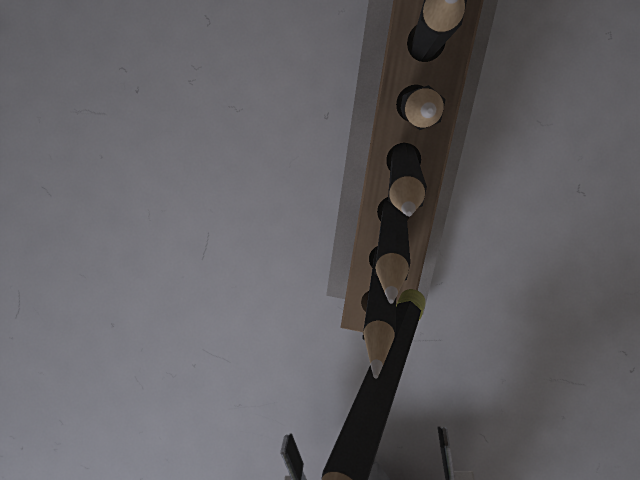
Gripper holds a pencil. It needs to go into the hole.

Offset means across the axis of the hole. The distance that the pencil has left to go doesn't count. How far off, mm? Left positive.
-15.5 mm
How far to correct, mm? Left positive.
15.5 mm
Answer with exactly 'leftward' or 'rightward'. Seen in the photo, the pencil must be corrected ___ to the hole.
leftward
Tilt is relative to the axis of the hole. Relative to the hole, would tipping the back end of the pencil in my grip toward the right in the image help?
Yes
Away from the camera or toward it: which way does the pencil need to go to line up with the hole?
away
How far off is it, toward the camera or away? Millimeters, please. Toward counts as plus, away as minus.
+8.2 mm
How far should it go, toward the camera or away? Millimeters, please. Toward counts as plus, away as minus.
-8.2 mm
